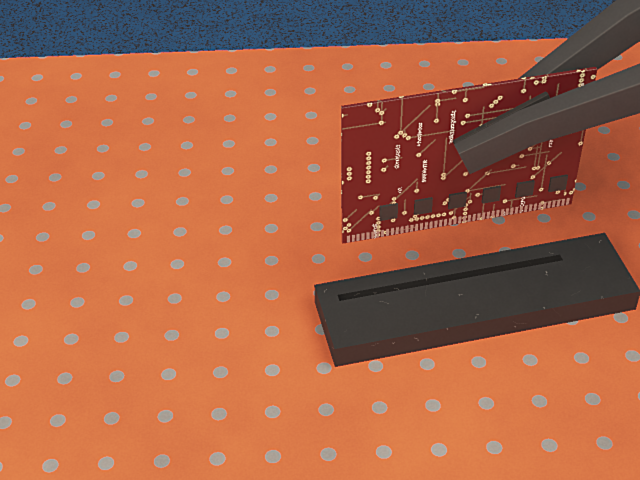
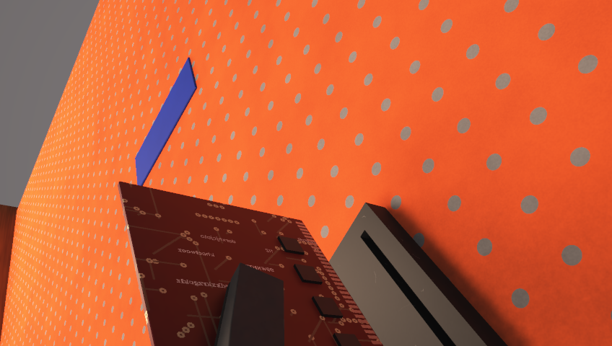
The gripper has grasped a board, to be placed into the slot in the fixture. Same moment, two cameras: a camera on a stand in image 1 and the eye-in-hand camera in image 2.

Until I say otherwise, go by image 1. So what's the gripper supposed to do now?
It's lined up and straight, so guide it straight in.
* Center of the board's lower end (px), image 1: (458, 222)
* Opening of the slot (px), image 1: (451, 277)
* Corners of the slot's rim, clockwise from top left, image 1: (338, 294), (558, 254), (561, 260), (340, 300)
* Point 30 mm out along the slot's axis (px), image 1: (456, 225)
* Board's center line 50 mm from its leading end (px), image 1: (467, 124)
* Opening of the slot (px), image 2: (432, 323)
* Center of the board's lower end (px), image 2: (363, 318)
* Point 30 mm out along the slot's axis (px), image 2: (365, 317)
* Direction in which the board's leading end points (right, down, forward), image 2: [0.80, 0.22, 0.56]
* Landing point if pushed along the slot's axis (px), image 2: (433, 324)
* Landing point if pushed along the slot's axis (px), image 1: (453, 277)
